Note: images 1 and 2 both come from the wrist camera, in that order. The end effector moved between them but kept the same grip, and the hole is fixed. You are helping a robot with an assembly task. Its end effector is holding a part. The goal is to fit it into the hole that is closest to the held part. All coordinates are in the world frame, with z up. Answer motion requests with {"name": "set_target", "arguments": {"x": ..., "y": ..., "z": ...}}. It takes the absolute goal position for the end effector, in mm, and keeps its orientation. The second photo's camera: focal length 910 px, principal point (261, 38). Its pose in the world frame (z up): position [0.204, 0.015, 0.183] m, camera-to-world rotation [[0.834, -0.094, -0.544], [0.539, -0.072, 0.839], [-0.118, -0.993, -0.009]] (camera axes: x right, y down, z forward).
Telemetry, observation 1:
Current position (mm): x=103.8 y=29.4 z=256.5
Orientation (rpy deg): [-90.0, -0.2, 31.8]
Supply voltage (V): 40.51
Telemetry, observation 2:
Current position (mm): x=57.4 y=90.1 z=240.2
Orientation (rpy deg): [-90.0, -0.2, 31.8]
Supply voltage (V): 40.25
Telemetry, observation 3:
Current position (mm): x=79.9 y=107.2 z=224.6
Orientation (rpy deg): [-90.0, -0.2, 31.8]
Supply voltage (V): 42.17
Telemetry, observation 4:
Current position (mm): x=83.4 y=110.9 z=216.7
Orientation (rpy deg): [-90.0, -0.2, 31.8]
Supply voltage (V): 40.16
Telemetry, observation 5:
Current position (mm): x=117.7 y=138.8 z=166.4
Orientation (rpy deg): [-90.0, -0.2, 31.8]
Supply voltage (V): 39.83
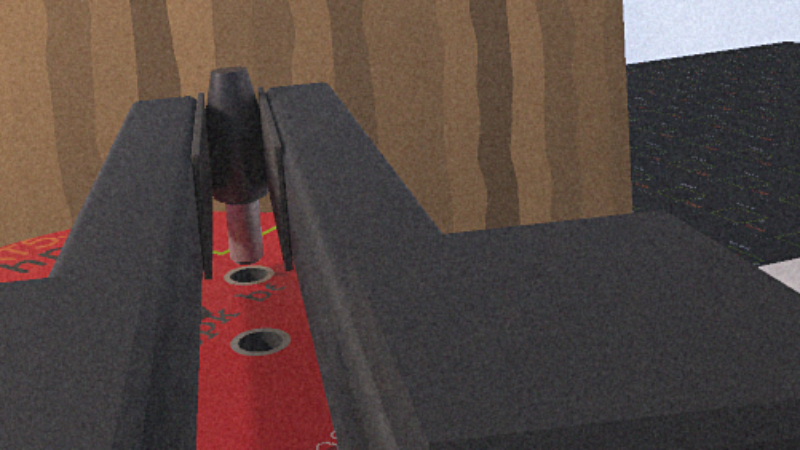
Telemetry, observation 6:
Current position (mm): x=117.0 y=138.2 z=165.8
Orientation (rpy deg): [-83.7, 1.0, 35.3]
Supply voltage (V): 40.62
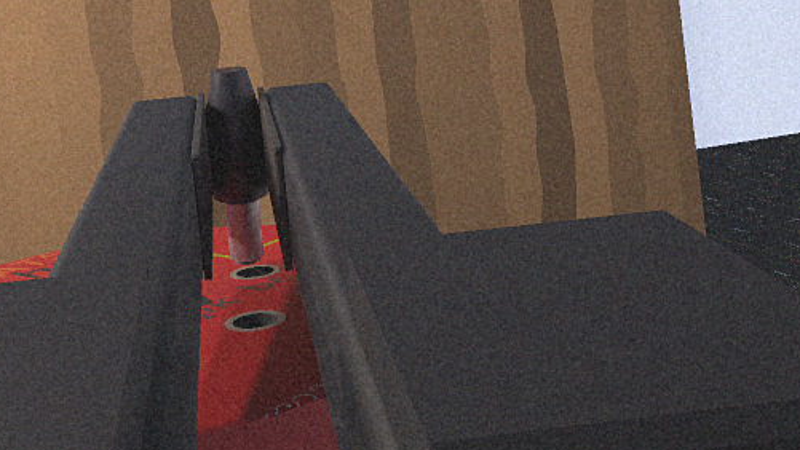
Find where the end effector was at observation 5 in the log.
x=117.7 y=138.8 z=166.4
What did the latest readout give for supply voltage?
40.62 V
